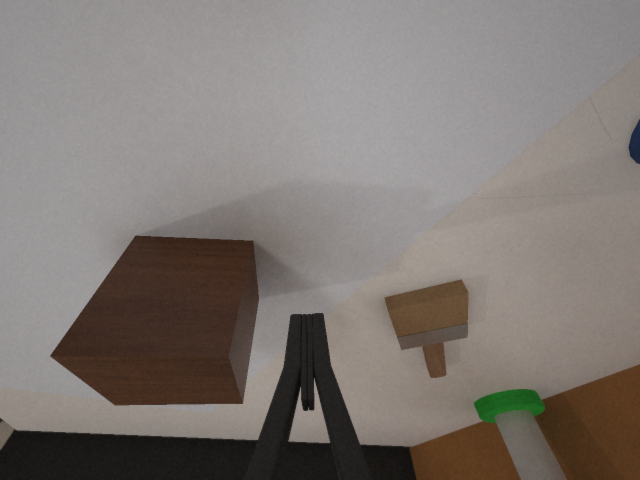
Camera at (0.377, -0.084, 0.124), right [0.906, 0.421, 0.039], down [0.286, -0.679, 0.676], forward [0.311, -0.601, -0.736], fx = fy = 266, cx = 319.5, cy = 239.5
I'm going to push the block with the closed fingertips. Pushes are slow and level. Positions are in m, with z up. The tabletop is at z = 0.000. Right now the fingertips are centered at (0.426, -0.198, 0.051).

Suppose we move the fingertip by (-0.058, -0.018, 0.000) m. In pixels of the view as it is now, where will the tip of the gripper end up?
(183, 316)

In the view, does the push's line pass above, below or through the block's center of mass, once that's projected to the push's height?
Above it

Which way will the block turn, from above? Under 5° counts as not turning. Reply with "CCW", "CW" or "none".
CCW

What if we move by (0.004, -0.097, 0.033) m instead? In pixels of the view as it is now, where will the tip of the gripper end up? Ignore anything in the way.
(254, 442)

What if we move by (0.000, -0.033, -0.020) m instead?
(287, 317)

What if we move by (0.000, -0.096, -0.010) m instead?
(258, 371)

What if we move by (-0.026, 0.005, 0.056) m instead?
(239, 456)
